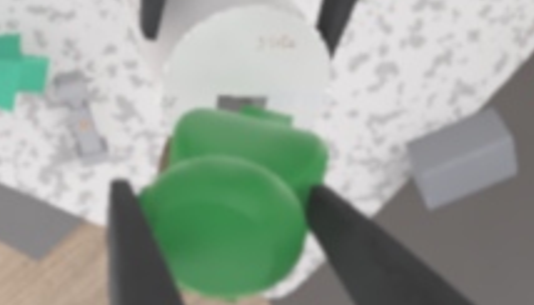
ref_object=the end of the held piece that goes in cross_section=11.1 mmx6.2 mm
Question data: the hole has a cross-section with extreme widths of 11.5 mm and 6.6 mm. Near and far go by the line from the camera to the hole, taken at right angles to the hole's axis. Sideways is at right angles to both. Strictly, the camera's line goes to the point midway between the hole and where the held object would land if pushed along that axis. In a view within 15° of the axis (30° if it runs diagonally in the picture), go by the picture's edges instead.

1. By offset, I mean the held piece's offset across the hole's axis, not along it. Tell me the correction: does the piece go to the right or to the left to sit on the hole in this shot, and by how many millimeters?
To the left, 3.8 millimeters
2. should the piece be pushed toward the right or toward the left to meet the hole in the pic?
toward the left
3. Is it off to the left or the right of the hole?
right
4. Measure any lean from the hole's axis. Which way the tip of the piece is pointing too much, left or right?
It points too much to the right.
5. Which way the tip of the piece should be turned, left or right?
It should be turned to the left.
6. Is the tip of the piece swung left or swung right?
It's swung right.
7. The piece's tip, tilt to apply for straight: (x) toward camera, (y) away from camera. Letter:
x
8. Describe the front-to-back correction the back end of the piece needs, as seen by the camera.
Leaning away from the camera
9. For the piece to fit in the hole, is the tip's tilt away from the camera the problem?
Yes
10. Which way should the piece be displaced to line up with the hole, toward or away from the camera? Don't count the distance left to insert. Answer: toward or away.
toward
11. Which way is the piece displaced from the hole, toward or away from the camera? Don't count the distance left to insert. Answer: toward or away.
away
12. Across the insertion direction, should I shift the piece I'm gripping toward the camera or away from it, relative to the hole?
I should shift it toward the camera.
